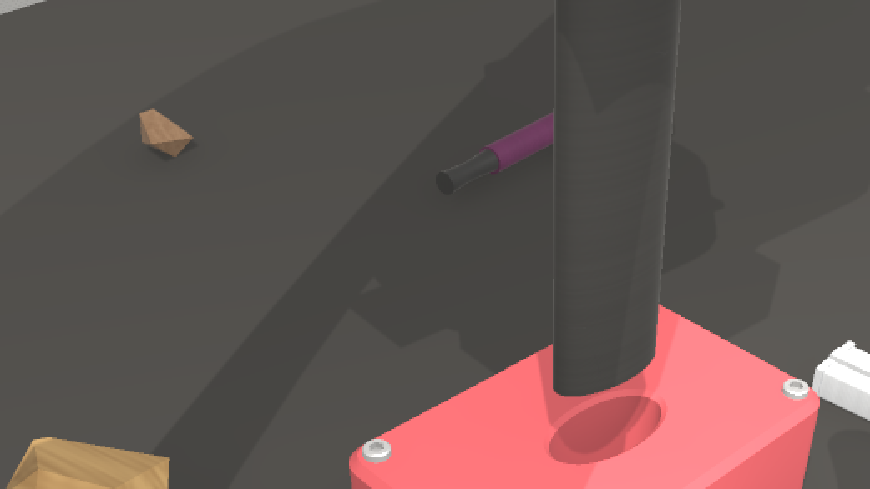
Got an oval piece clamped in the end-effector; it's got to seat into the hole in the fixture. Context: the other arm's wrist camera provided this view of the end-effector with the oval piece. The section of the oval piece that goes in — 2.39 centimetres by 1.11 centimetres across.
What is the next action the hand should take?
Roll the oval piece 3° anticlockwise, as seen from its rear end. Then slide it straight in.

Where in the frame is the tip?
(605, 368)

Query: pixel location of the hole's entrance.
(606, 424)

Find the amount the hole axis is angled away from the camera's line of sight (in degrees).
52°

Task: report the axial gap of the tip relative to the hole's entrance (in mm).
13.2 mm

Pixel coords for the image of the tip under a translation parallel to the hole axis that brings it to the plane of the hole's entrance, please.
(601, 423)

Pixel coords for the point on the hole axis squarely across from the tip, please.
(610, 369)
